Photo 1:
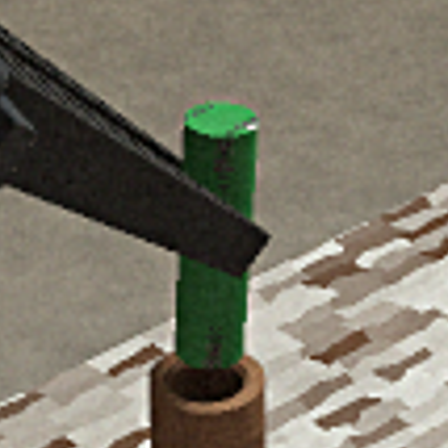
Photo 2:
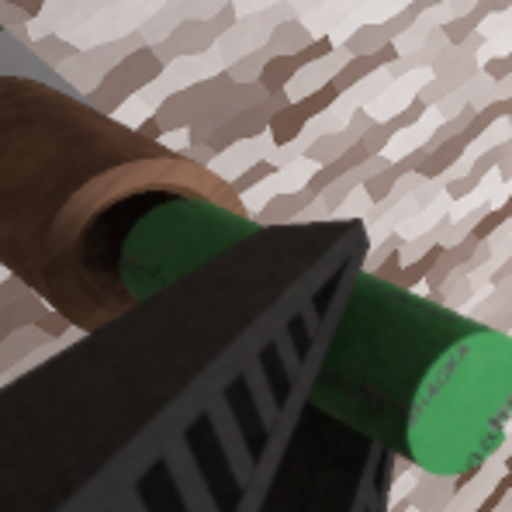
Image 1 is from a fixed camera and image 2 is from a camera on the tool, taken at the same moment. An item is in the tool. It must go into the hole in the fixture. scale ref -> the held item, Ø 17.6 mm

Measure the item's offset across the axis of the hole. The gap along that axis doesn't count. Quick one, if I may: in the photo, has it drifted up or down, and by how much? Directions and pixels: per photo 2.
Up, 1.2 mm

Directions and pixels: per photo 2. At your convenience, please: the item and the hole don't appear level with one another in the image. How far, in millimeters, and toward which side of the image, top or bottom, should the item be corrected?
Toward the bottom, 1.2 mm

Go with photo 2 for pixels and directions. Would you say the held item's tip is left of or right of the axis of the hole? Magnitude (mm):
1.3 mm right

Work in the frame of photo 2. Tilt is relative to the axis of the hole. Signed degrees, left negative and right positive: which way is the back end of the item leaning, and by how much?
+4°

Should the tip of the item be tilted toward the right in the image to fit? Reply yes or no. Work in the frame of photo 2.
yes

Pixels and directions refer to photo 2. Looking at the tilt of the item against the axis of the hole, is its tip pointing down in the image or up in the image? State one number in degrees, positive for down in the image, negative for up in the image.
0
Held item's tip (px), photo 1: [209, 350]
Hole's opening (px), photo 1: [206, 378]
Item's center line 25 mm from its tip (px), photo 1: [213, 264]
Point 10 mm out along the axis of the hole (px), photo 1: [205, 345]
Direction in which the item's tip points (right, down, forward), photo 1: [-0.01, 0.84, 0.54]
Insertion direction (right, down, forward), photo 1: [0.05, 0.83, 0.56]
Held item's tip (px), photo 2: [182, 255]
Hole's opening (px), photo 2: [154, 251]
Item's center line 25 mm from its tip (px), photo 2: [277, 303]
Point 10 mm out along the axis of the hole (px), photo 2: [183, 270]
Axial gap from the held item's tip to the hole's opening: 7.4 mm
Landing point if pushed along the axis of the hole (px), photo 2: [161, 241]
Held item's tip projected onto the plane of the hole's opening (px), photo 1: [209, 374]
